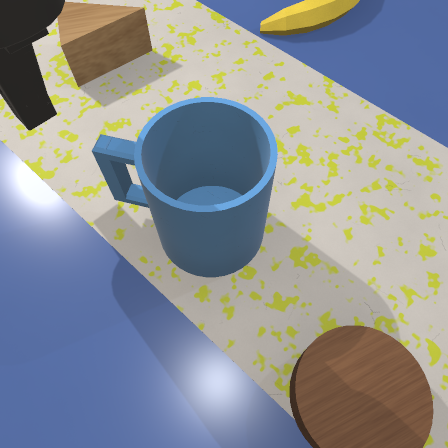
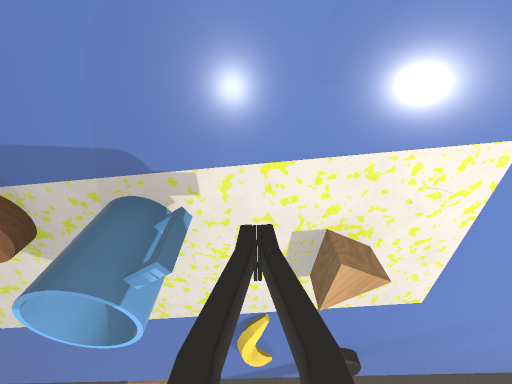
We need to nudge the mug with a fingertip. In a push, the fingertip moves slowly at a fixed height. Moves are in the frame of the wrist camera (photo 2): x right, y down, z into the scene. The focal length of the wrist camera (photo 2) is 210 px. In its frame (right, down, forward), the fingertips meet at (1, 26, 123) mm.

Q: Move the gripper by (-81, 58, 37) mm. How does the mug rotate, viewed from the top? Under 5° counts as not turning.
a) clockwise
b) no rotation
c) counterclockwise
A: a

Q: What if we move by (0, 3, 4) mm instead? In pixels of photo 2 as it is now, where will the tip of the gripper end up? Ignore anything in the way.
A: (256, 240)

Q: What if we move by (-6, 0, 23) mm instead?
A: (247, 229)
